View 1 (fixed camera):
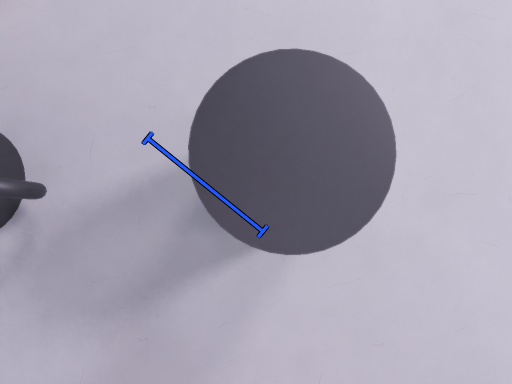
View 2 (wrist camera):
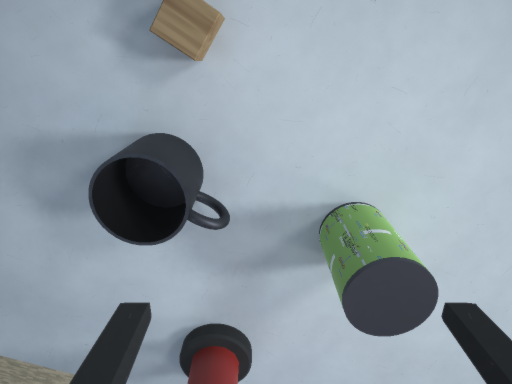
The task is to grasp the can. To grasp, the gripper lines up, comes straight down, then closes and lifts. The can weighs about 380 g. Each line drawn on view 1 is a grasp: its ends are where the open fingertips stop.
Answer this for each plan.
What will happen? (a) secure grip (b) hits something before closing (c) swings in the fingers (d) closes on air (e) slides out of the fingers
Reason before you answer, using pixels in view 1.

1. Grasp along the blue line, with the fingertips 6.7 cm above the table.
Open fingertips: [147, 138] and [262, 231]
Way in: a finger hits the can at [261, 244].
Answer: b
